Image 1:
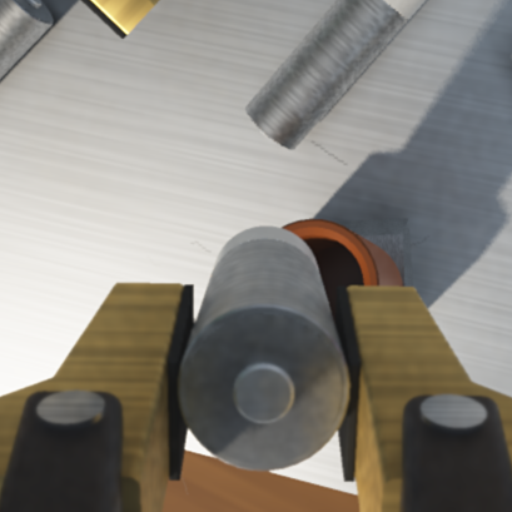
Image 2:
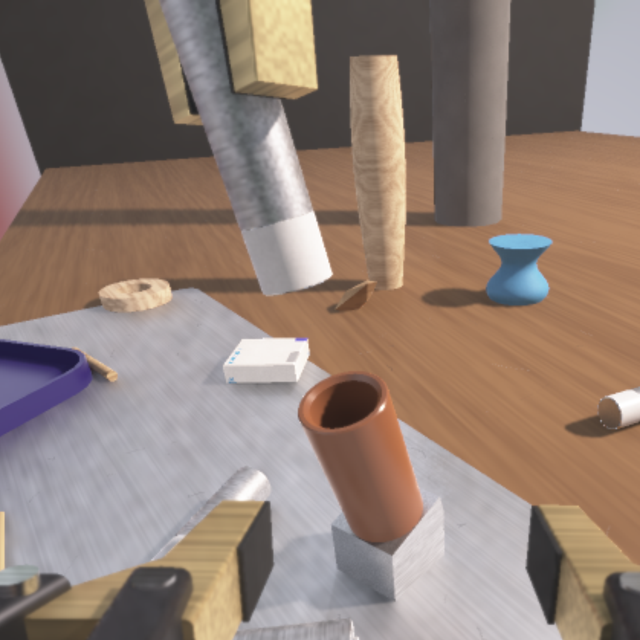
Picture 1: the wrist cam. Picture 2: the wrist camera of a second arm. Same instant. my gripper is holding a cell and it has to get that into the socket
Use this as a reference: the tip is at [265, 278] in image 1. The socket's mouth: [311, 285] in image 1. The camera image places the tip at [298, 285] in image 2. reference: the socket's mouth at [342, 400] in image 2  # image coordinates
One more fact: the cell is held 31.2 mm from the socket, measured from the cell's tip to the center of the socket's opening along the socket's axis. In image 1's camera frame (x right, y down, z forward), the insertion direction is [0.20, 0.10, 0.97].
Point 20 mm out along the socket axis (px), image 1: [286, 281]
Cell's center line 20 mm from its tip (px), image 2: [263, 177]
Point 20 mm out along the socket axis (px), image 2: [315, 330]
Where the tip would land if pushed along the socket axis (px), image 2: [343, 401]
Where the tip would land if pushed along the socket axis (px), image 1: [309, 284]
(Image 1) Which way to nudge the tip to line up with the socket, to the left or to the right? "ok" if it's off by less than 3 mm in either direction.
ok
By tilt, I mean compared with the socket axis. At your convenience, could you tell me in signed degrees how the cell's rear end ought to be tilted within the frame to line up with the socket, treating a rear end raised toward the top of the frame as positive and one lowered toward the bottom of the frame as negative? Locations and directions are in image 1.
+13°
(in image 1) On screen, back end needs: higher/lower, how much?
Higher, 13°
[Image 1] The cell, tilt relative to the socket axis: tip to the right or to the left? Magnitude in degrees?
13 degrees left
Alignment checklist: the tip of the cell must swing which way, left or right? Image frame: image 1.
right
